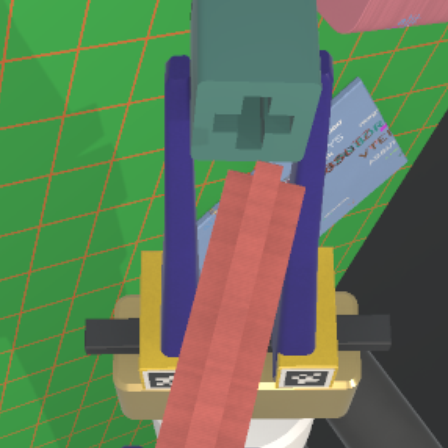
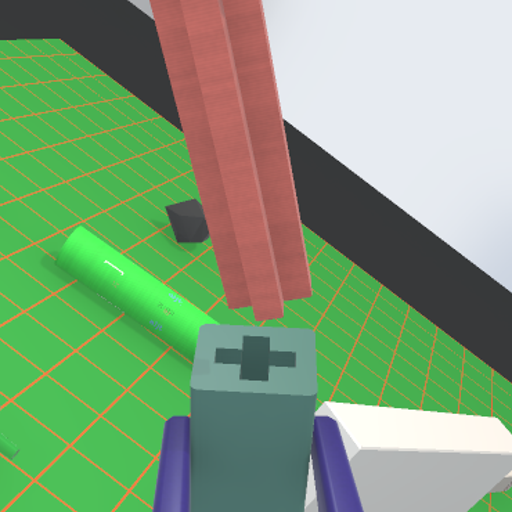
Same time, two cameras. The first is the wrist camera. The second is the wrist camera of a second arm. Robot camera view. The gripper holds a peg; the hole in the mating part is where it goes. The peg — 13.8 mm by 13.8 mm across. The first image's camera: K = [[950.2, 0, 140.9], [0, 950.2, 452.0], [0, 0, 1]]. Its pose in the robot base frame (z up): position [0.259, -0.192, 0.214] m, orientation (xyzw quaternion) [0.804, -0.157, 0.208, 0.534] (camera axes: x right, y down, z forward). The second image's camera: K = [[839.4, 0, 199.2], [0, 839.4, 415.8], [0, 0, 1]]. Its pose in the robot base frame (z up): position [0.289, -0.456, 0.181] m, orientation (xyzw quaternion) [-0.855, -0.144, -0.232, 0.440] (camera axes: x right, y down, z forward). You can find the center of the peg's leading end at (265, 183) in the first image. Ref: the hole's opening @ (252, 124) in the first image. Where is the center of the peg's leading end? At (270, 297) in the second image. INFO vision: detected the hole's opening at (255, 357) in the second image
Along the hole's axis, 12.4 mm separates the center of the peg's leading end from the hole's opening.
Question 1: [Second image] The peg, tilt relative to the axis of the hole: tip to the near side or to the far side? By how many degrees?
Far side, 4.7°
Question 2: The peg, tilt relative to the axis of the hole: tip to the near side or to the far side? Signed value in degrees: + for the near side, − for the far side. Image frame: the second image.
-4.7
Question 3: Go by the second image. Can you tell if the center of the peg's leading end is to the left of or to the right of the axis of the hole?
Right
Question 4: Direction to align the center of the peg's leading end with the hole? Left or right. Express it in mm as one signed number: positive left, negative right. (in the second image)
2.0
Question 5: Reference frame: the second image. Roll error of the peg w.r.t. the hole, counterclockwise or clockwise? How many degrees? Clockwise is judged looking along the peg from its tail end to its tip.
0.0°
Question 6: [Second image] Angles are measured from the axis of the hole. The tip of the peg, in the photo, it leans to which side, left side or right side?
right
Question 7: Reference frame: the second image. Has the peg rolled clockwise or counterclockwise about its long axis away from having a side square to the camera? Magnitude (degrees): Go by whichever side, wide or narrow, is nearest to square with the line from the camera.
Clockwise, 7.6°
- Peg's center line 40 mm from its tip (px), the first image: (213, 391)
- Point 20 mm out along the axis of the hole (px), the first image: (255, 218)
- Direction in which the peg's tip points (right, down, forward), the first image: [0.25, -0.93, 0.26]
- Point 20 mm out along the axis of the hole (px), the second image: (260, 253)
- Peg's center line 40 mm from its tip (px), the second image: (218, 54)
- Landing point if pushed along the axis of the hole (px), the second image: (266, 359)
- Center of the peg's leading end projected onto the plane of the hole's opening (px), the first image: (263, 125)
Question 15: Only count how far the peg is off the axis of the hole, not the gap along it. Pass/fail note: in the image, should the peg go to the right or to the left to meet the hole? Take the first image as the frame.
To the left
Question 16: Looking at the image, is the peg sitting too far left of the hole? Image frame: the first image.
No
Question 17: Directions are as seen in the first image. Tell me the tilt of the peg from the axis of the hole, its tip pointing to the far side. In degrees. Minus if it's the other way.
-2.6
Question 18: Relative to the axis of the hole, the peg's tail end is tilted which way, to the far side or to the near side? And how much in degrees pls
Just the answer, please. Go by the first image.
Far side, 2.6°
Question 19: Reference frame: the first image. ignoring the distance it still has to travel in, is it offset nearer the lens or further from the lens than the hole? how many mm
further from the lens, 0.7 mm
